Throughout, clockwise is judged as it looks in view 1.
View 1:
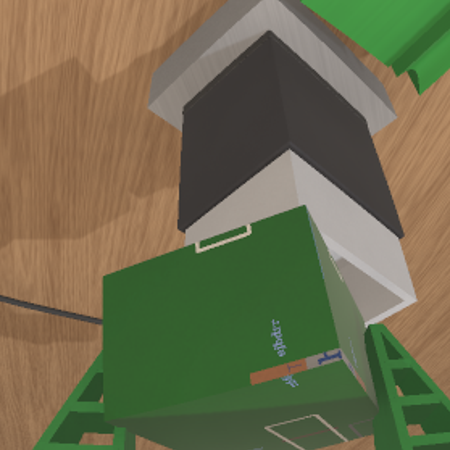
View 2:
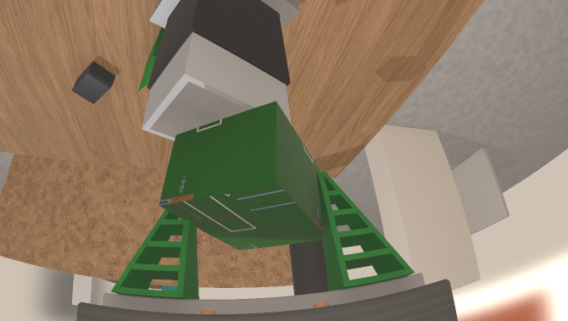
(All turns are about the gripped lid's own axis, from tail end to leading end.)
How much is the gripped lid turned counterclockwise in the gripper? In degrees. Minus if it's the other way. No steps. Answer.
+26
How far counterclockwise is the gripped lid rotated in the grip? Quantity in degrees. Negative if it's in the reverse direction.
+26
